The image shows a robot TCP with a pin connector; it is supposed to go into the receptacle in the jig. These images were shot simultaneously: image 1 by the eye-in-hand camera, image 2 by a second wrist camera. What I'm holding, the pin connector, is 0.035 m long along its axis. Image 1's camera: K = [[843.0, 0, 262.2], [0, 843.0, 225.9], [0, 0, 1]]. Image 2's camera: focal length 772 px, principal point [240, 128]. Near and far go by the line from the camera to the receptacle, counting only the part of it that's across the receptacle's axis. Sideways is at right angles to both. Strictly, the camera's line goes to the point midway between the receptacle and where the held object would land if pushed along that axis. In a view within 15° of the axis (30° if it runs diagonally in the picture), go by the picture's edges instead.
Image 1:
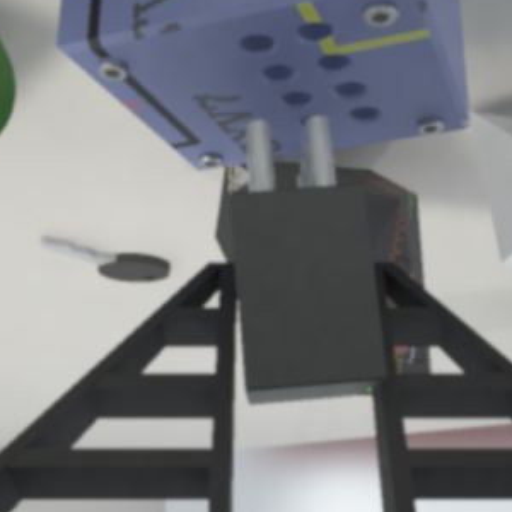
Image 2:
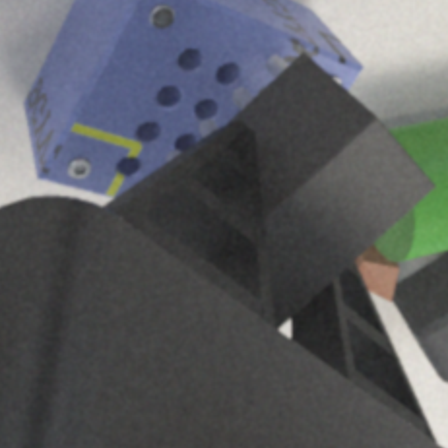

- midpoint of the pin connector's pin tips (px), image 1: [284, 152]
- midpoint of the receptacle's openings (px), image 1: [314, 83]
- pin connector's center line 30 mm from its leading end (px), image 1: [304, 355]
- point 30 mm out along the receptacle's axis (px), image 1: [318, 288]
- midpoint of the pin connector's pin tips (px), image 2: [237, 124]
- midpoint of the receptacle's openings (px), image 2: [178, 122]
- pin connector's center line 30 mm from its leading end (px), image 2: [304, 214]
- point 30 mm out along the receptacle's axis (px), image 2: [227, 227]
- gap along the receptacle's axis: 6.9 mm
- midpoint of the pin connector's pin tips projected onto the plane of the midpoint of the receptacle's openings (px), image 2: [226, 104]
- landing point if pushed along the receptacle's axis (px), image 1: [284, 111]

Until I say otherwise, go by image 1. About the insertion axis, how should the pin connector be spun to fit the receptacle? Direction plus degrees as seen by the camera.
CCW 21°

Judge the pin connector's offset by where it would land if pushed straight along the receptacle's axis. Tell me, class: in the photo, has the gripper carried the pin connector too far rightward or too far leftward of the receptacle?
It has carried it too far leftward.

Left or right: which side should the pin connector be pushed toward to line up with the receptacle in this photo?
right

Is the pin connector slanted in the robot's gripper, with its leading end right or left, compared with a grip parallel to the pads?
left

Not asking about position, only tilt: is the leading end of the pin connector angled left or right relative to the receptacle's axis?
left

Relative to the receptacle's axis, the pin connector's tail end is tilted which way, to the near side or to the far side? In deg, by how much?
far side, 5 degrees

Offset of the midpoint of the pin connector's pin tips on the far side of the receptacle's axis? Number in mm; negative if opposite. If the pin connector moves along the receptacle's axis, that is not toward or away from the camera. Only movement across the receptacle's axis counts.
8.3

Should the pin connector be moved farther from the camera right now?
No

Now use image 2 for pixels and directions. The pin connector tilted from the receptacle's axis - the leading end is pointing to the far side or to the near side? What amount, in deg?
far side, 6 degrees

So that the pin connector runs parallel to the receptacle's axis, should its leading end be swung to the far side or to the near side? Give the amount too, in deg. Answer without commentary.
near side, 6 degrees
